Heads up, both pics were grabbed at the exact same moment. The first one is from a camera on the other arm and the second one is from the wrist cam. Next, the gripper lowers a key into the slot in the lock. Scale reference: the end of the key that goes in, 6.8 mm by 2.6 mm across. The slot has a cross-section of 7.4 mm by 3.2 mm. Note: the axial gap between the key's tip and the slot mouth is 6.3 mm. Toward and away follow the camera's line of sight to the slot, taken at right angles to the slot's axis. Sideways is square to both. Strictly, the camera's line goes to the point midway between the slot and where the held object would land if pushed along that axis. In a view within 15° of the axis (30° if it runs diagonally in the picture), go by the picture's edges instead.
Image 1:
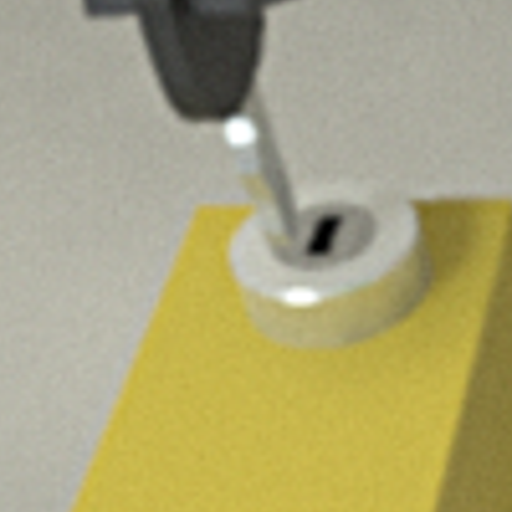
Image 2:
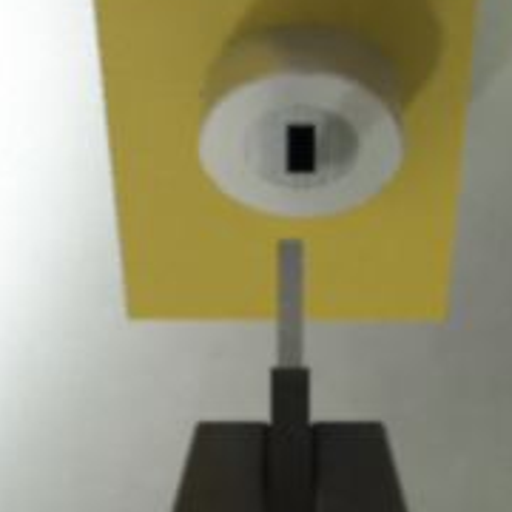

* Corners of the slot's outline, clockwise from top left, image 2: (285, 123), (316, 123), (315, 172), (286, 172)
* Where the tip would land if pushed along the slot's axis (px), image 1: (298, 282)

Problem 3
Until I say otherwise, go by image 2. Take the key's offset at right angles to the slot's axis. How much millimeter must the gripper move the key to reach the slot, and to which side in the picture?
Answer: 1.2 mm to the right

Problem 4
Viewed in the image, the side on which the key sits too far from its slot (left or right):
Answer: Left
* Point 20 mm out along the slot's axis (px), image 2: (301, 293)
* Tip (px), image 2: (290, 244)
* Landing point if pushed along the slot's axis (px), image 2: (290, 201)
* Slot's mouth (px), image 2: (300, 148)
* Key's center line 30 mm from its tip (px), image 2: (290, 488)
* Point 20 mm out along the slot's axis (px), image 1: (280, 97)
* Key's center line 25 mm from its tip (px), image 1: (223, 57)
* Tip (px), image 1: (284, 239)

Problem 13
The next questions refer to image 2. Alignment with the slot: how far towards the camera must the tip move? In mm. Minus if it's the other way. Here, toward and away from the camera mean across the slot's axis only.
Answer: +8.4

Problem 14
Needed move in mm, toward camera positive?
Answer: 8.4 mm
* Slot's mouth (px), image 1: (323, 236)

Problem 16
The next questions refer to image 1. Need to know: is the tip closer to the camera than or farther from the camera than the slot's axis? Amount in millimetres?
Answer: Closer, 7.2 mm

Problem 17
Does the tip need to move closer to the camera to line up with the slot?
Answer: No

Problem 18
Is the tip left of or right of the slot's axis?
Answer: Left

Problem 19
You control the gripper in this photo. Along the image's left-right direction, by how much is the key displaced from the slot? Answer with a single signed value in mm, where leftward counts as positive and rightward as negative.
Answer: +4.4 mm
